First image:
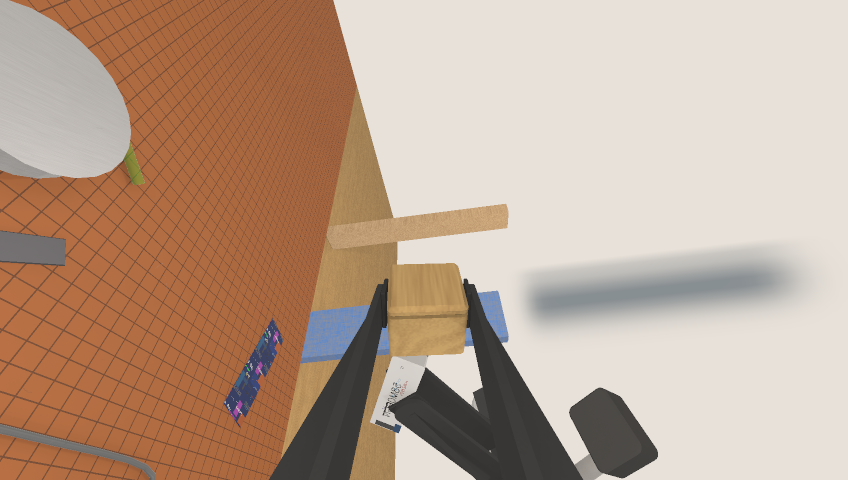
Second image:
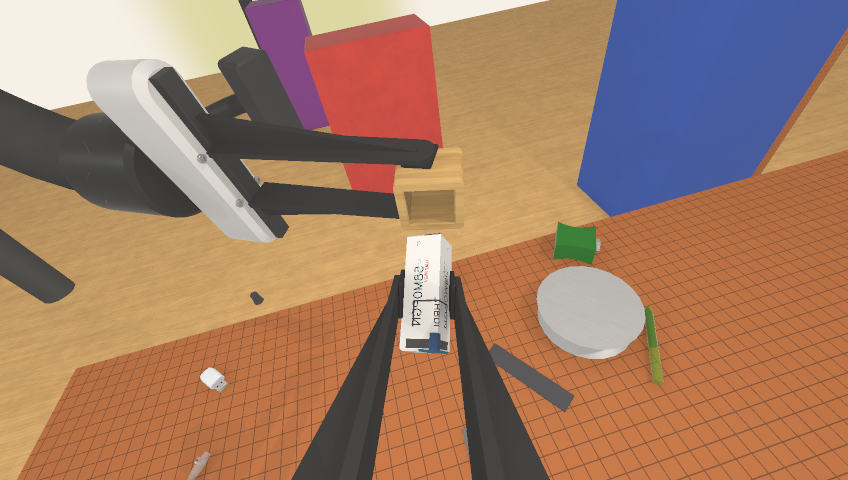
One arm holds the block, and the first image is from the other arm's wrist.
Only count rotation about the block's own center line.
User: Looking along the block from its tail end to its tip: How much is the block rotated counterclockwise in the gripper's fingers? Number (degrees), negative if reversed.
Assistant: 21
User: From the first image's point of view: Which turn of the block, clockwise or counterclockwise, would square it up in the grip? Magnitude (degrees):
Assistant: 21° counterclockwise
